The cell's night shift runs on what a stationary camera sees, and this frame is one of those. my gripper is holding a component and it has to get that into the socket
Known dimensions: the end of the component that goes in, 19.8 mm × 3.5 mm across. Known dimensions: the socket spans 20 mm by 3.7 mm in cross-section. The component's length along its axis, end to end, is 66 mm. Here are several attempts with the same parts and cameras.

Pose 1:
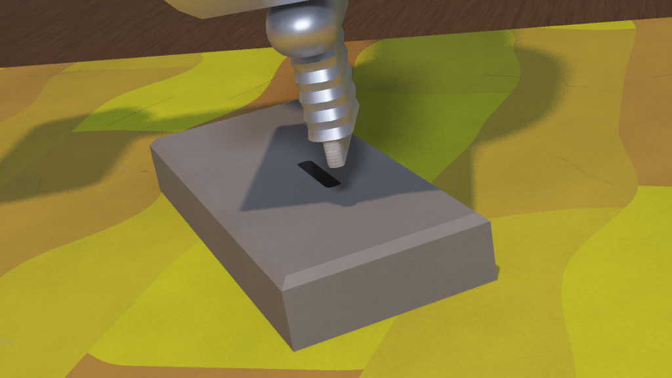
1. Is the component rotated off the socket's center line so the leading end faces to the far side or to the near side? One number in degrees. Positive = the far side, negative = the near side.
1
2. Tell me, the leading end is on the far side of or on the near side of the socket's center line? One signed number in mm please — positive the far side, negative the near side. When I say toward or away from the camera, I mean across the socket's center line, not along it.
-17.1
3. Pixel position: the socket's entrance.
(318, 173)
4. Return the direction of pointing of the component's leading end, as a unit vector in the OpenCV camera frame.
[0.20, 0.90, 0.39]

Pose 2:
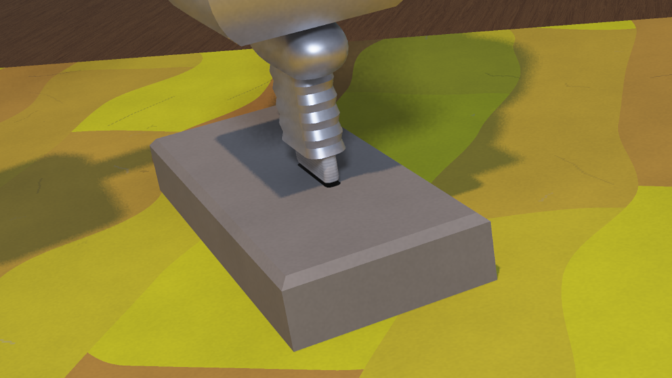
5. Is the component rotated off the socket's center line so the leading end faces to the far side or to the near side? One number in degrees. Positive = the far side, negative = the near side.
0
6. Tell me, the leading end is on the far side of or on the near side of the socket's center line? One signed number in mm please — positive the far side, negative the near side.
0.0
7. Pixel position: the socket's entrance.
(318, 173)
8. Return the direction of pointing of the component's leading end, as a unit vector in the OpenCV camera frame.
[0.16, 0.91, 0.38]

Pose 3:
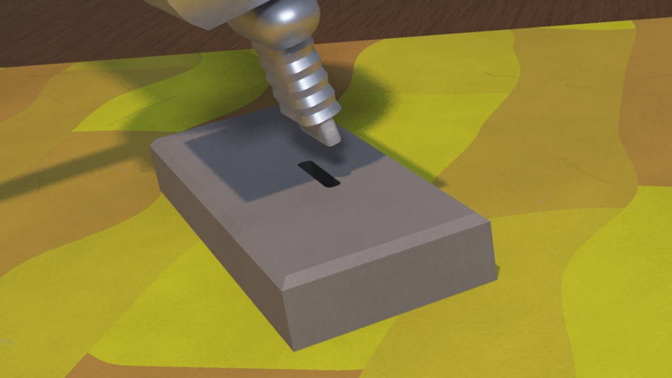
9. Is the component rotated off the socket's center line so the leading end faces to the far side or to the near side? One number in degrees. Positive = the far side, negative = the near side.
2
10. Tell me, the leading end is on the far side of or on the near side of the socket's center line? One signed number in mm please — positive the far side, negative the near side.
0.7
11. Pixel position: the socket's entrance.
(318, 173)
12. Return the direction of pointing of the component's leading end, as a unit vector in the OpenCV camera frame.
[0.36, 0.84, 0.39]

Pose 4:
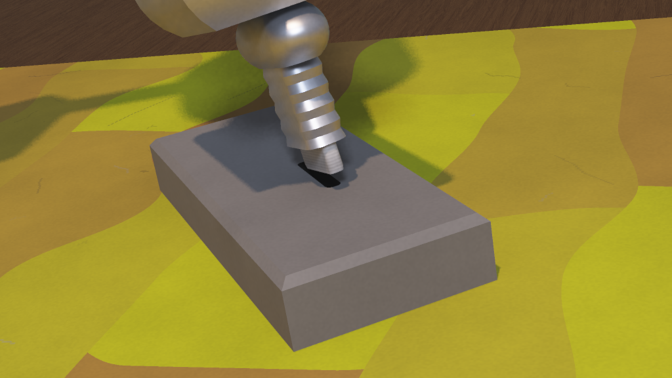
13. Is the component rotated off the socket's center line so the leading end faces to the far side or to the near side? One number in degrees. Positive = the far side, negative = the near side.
-11
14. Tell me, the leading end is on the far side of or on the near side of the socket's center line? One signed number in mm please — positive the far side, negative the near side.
-4.8
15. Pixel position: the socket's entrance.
(318, 173)
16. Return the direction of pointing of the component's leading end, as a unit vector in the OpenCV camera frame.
[0.31, 0.93, 0.20]
